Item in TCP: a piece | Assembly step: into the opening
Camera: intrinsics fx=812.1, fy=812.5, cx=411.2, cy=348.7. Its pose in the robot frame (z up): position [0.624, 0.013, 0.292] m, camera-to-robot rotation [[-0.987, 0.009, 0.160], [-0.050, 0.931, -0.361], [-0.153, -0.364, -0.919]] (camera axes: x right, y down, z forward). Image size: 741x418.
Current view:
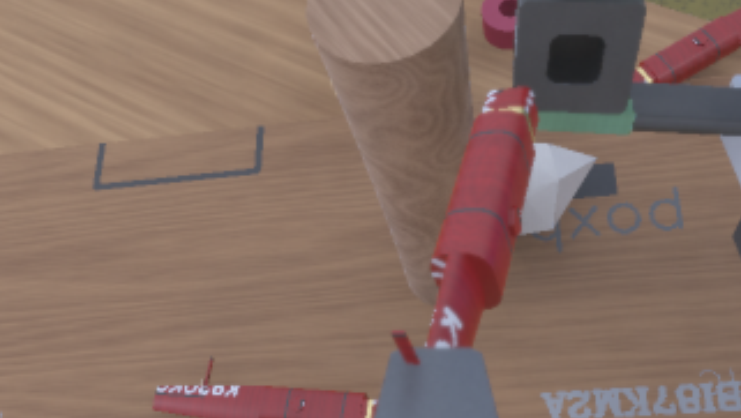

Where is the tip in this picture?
[513, 106]

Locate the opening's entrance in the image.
[575, 60]

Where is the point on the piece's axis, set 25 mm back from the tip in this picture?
[492, 186]

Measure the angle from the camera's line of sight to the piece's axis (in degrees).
38

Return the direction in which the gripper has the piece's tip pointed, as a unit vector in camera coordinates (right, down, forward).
[0.24, -0.79, 0.56]

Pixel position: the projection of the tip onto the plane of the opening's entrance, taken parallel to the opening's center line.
[514, 82]

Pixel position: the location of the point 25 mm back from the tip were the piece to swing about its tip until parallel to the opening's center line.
[511, 180]

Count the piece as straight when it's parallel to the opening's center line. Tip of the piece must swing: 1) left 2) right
1

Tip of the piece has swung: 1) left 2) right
2

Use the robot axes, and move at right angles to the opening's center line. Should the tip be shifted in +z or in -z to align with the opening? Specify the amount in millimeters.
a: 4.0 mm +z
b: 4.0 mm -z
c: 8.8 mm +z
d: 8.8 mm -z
a

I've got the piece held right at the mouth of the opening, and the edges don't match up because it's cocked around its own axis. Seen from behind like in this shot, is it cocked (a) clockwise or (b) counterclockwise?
b

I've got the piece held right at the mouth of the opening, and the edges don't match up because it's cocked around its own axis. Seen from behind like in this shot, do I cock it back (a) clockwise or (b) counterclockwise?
a

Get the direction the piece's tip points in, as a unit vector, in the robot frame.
[-0.15, -0.95, -0.26]

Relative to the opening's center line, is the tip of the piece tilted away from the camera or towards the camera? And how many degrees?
3° towards

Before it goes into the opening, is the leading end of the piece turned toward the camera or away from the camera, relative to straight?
toward

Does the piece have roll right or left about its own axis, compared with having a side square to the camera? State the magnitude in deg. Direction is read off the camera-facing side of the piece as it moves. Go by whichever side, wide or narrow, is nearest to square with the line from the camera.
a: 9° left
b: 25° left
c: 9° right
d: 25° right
b

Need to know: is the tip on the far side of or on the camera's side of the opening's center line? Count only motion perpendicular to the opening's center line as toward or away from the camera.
Far side

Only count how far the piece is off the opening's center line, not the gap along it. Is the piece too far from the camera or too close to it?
Too far from the camera, by 4.2 mm.

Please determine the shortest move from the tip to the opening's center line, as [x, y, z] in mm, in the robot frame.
[-13.2, -1.4, 4.0]

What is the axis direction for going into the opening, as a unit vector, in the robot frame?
[0.00, -0.95, -0.32]
